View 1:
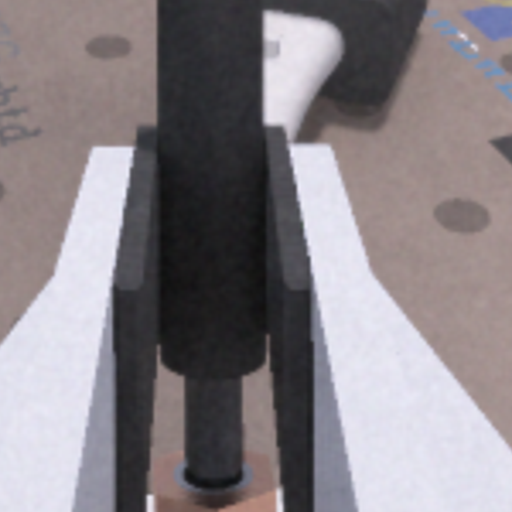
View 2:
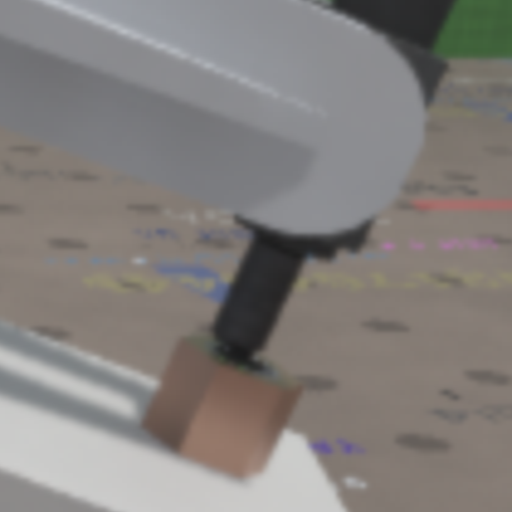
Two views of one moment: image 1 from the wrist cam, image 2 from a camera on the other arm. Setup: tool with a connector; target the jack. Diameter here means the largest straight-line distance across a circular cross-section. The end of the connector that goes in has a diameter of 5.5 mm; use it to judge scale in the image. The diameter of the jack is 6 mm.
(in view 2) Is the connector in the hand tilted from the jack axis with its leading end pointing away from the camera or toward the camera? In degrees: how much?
0 deg
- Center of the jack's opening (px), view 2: [243, 360]
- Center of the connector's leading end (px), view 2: [233, 346]
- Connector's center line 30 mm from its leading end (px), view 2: [373, 44]
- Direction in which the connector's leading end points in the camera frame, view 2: [-0.36, 0.87, 0.35]
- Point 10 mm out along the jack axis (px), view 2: [288, 263]
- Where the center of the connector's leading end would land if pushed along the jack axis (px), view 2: [229, 355]
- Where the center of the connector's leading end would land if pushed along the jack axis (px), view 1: [214, 481]
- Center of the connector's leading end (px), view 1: [214, 472]
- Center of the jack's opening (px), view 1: [213, 474]
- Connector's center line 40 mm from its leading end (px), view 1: [210, 49]
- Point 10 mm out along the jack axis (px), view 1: [212, 369]
